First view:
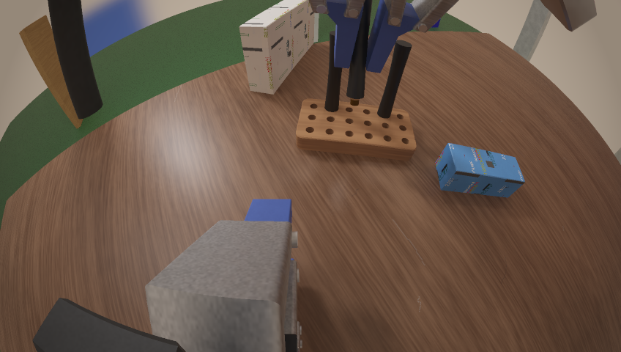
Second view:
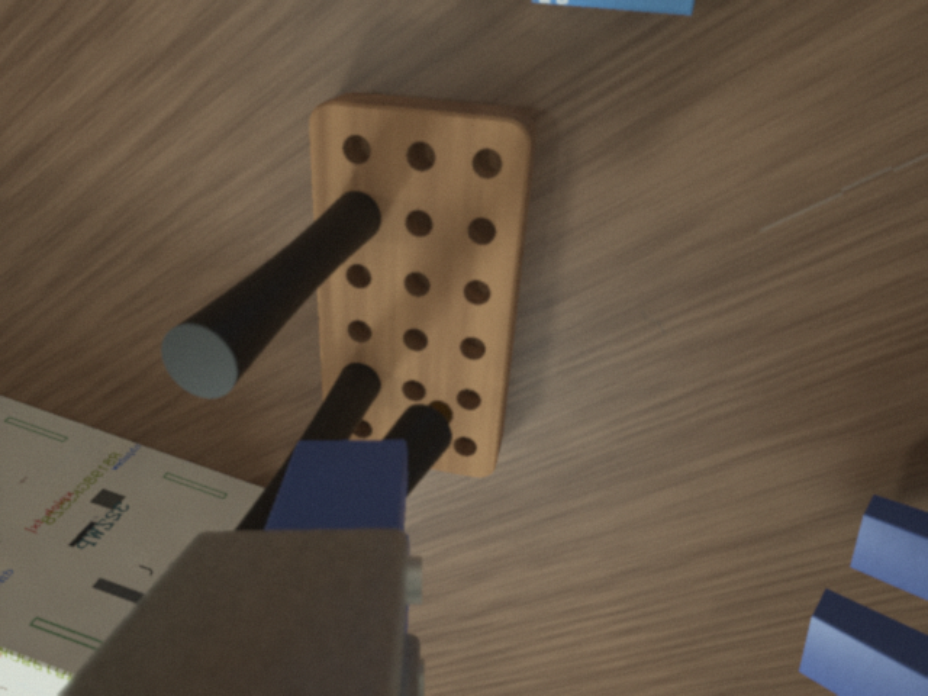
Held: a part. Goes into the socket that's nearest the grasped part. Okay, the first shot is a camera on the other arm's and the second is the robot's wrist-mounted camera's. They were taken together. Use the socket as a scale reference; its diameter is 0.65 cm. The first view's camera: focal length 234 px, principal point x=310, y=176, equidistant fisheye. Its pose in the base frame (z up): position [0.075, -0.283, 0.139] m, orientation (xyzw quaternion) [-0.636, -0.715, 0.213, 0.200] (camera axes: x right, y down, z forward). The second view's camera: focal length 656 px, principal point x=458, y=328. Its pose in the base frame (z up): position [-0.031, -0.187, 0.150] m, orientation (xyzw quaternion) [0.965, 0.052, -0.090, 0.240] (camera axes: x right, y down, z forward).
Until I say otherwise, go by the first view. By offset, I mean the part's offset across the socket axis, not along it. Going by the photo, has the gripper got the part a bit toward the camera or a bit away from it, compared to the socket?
A bit away from the camera, 2 mm.

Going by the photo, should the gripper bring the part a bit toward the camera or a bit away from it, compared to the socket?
A bit toward the camera, 2 mm.

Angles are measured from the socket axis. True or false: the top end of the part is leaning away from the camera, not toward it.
True

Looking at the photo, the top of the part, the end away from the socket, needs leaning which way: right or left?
right

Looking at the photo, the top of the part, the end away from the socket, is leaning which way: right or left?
left

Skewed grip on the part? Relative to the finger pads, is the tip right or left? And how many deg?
4° right

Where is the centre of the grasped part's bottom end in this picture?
x=354, y=104

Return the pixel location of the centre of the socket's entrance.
x=349, y=133

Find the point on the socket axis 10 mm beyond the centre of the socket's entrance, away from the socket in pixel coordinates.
x=351, y=124

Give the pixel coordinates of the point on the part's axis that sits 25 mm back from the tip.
x=357, y=69

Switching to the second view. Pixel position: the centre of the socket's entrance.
x=472, y=348

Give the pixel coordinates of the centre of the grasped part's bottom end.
x=441, y=411

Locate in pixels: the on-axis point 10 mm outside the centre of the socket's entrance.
x=464, y=369

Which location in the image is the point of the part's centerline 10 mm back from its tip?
x=418, y=439

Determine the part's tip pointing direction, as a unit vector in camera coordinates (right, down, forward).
[0.42, -0.45, 0.79]

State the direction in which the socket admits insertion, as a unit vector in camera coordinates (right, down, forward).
[0.20, -0.45, 0.87]

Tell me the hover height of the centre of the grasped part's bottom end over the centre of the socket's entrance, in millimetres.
27

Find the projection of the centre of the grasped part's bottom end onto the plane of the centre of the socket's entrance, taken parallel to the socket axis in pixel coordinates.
x=465, y=348

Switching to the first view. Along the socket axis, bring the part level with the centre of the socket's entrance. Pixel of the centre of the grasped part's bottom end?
x=349, y=132
